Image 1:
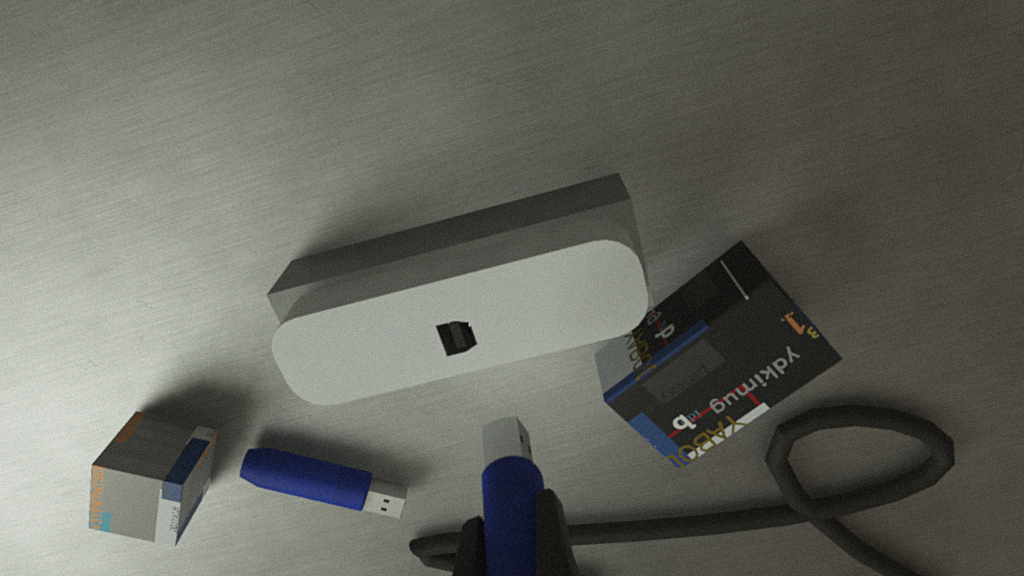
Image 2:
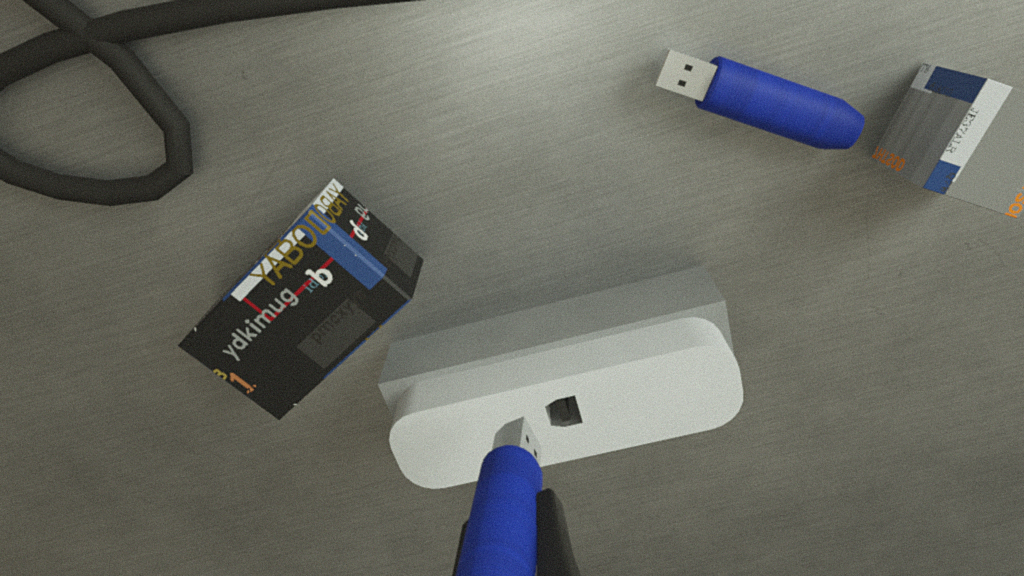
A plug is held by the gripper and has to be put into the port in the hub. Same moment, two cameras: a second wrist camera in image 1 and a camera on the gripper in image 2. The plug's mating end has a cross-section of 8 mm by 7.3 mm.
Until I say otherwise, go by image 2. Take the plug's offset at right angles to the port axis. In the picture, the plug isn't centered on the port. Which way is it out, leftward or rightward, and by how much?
Leftward, 10.5 mm
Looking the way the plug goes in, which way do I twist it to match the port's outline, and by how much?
Clockwise, 12°
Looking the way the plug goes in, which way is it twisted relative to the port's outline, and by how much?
Counterclockwise, 12°
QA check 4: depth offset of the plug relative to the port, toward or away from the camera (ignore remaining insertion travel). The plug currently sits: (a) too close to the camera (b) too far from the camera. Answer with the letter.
a
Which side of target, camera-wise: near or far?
Near.
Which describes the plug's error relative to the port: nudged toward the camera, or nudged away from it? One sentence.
It's nudged toward the camera.
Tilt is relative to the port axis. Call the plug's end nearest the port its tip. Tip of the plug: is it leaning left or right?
Right.
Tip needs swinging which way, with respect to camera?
Toward the camera.
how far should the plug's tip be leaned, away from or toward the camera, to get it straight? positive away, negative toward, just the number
-7°
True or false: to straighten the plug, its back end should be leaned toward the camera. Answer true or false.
false
